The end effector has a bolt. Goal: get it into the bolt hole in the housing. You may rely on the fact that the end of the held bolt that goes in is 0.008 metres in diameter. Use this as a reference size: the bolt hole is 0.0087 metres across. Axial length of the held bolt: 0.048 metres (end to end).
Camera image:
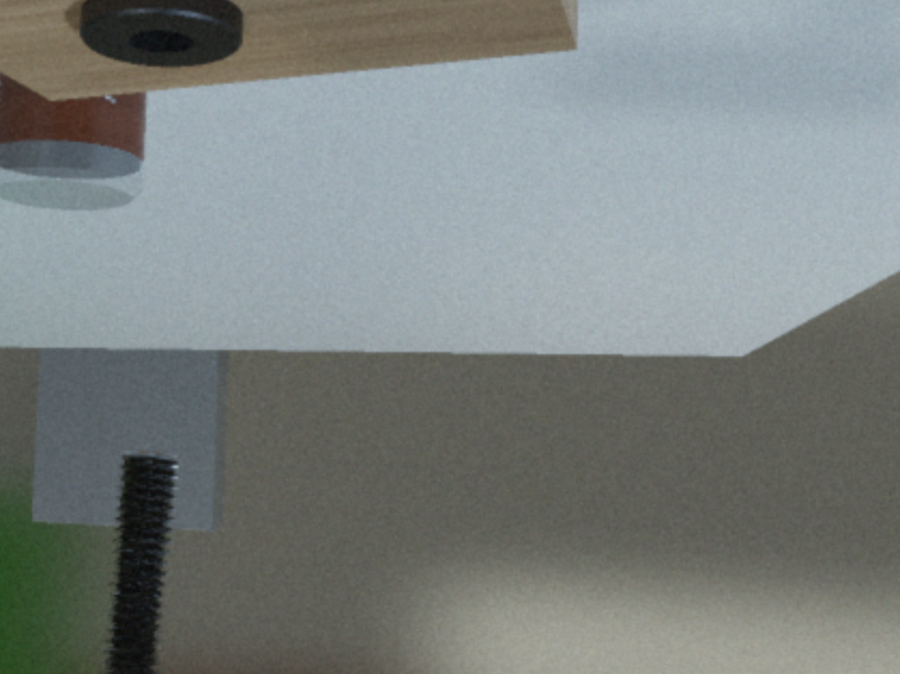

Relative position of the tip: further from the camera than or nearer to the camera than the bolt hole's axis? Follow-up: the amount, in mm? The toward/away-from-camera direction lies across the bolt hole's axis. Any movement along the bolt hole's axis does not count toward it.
Further, 0.7 mm
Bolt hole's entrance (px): (161, 41)
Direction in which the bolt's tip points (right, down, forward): [0.09, -0.97, 0.21]
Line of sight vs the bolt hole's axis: 70.7°
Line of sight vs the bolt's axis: 83.1°
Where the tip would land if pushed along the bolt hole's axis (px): (167, 43)
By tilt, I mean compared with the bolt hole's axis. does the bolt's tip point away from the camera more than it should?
yes
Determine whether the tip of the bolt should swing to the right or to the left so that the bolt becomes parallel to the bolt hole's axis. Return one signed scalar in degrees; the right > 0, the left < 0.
-3.1
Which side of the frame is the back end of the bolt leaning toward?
Left
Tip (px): (151, 455)
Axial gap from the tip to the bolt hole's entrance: 54.2 mm
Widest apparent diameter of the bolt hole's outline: 66 px
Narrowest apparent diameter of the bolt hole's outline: 23 px
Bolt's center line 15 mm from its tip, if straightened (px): (146, 573)
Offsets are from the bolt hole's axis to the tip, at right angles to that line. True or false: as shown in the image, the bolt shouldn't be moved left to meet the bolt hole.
False
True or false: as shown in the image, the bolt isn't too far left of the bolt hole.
True
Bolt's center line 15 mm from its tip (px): (139, 573)
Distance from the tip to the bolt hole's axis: 1.1 mm
